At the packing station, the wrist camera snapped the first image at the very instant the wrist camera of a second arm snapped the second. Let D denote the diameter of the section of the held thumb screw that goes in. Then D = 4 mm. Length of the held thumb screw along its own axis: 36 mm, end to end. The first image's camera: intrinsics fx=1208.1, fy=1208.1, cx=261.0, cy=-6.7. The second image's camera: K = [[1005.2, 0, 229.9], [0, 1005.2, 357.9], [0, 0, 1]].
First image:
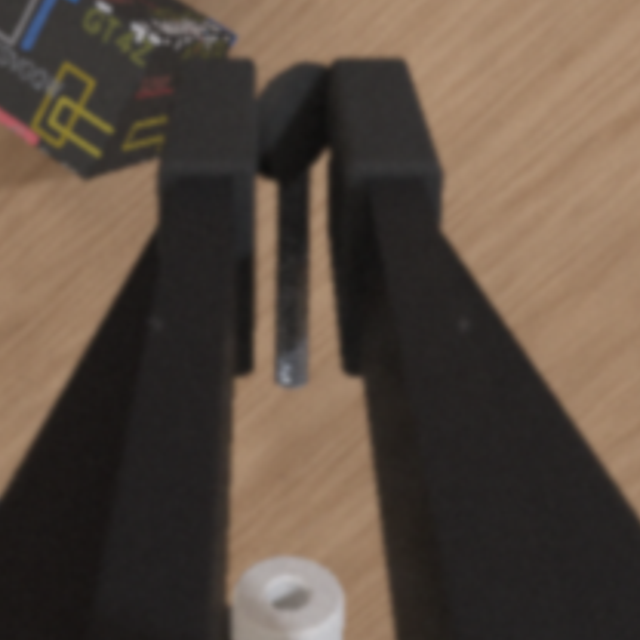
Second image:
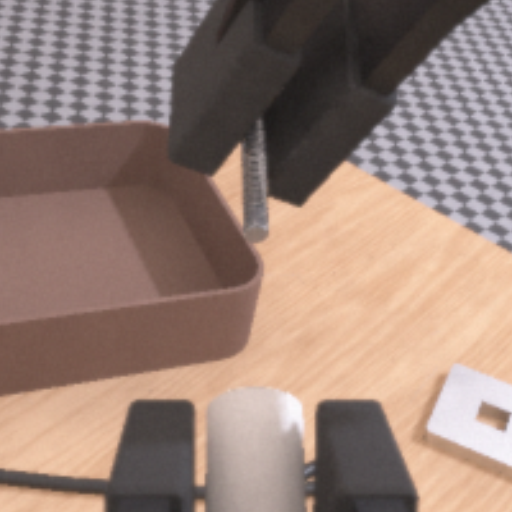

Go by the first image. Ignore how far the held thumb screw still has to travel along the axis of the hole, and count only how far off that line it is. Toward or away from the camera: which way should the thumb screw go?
Away from the camera
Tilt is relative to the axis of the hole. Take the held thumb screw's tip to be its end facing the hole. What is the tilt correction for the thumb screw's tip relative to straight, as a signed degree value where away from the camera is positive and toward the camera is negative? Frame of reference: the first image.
+2°
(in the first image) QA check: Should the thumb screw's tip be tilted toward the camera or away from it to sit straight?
The tip should be tilted 2° away from the camera.
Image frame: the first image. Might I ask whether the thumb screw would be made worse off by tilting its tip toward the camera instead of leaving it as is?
Yes
